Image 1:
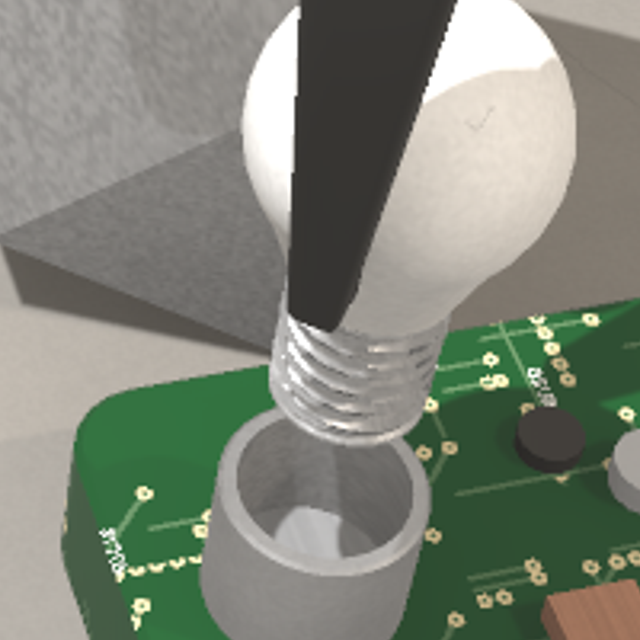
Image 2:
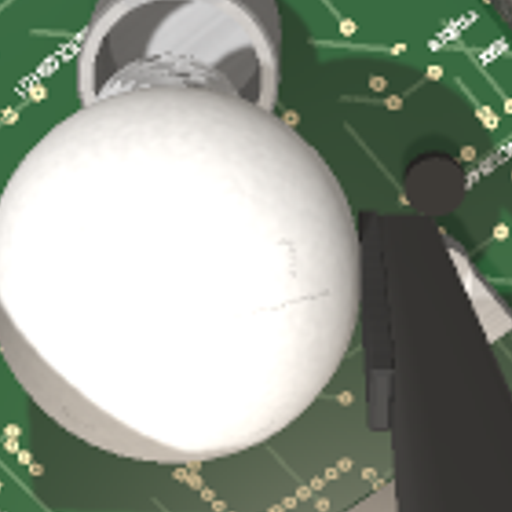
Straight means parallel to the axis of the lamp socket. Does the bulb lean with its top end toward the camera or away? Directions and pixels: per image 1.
away
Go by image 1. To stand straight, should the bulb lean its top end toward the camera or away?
toward
